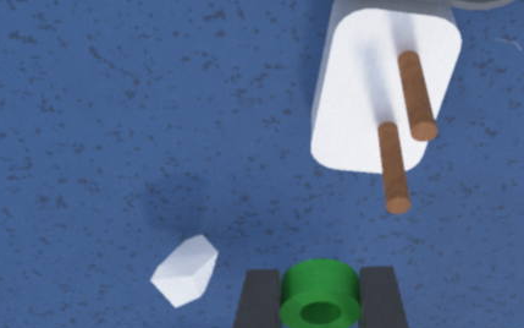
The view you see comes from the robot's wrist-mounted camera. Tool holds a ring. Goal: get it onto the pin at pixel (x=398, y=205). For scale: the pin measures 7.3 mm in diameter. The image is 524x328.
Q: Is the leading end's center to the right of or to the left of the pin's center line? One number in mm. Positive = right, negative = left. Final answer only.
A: -19.8

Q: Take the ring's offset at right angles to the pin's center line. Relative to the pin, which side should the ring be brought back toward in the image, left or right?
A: Right

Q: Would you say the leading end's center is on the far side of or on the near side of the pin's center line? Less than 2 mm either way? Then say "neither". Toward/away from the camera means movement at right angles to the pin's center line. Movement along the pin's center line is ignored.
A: Near side

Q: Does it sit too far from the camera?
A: No.

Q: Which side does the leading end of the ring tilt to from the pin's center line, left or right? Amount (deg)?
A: 0°

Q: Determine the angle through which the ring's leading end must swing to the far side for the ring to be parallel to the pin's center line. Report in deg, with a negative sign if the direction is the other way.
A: 0

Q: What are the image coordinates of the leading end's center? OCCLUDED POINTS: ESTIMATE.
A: [320, 281]

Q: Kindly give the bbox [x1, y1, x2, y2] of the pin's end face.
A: [386, 197, 410, 213]

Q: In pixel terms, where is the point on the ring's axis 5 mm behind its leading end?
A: [320, 305]

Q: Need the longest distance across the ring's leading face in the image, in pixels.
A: 78 px

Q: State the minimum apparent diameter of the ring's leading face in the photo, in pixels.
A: 45 px

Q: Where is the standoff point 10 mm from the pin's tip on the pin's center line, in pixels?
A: [402, 235]

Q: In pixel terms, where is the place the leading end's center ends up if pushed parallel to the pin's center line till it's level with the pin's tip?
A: [319, 129]

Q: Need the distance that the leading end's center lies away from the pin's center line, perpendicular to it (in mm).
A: 38.6 mm
